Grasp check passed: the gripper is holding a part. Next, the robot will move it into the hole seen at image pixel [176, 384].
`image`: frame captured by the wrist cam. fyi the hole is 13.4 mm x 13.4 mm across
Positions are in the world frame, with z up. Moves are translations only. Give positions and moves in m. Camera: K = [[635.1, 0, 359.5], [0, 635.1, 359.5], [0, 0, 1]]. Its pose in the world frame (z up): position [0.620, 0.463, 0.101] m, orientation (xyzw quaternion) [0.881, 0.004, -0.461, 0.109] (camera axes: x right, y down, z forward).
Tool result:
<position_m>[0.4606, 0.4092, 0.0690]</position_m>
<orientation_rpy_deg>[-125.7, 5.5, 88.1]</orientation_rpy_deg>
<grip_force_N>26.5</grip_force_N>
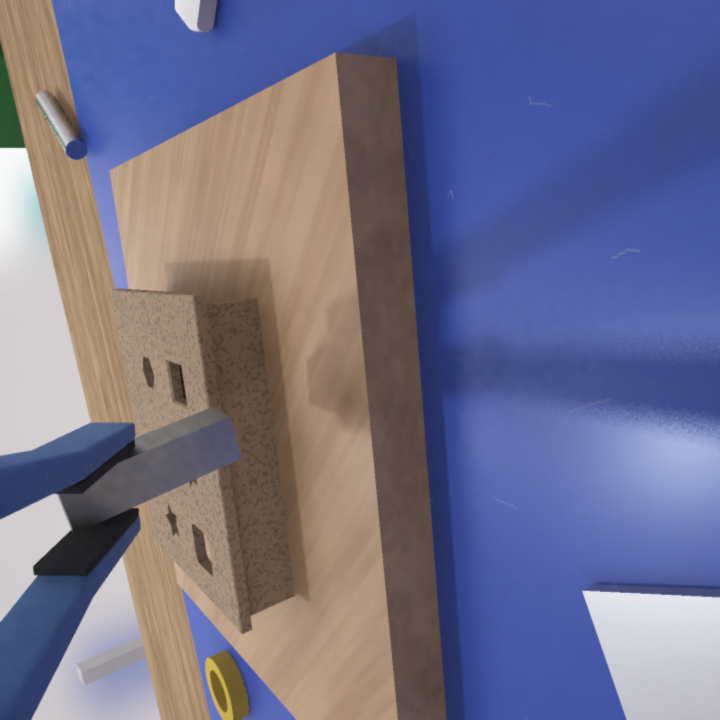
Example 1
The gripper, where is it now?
[0.4606, 0.4092, 0.0690]
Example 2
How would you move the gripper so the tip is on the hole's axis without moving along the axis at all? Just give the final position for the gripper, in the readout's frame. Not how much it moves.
[0.4160, 0.4152, 0.0690]
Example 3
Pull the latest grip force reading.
26.5 N
